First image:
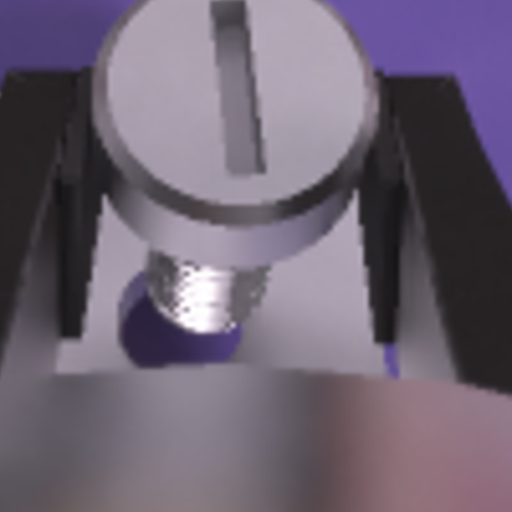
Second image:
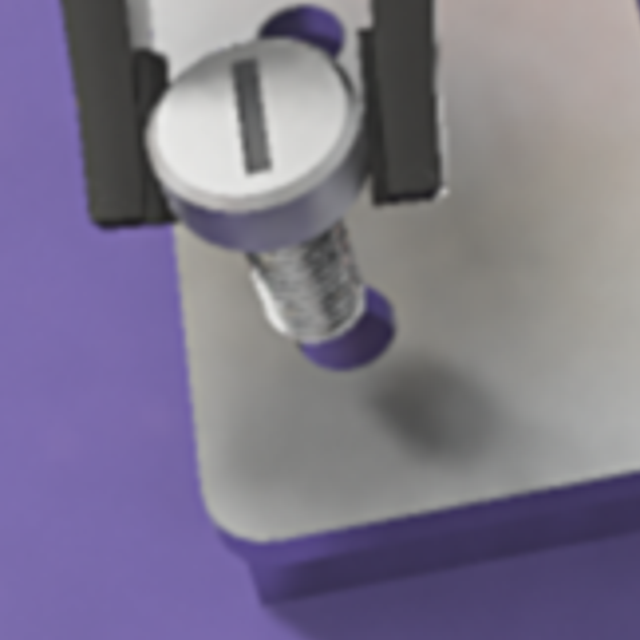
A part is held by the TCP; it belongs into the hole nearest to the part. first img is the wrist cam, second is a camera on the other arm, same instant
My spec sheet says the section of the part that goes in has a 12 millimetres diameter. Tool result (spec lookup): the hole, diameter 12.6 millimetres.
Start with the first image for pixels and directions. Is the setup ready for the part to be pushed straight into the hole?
Not yet. Swing the part's top 4 degrees to the left, pivoting on its tip. Move the part 0.0027 m to the left and 0.0011 m toward the viewer. Then guide it straight in.

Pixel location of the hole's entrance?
x=180, y=318

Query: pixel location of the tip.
x=206, y=274

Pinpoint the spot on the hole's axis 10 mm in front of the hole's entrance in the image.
x=178, y=278

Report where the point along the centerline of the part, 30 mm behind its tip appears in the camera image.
x=230, y=126

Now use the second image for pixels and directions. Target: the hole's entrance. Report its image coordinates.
x=346, y=326

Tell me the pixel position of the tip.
x=317, y=301

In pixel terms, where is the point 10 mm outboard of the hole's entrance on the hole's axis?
x=336, y=281

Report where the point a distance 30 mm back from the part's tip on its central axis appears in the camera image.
x=265, y=155

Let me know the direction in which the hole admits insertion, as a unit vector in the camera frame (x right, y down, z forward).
[0.04, 0.63, 0.77]

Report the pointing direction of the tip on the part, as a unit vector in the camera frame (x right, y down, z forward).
[0.11, 0.62, 0.78]

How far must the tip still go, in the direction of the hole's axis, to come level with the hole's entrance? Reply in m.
0.0081 m

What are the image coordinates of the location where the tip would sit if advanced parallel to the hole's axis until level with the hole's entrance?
x=324, y=336

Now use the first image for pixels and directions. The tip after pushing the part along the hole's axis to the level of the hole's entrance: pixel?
x=206, y=306

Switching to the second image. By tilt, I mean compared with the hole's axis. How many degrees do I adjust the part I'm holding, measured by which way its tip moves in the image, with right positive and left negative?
-4°
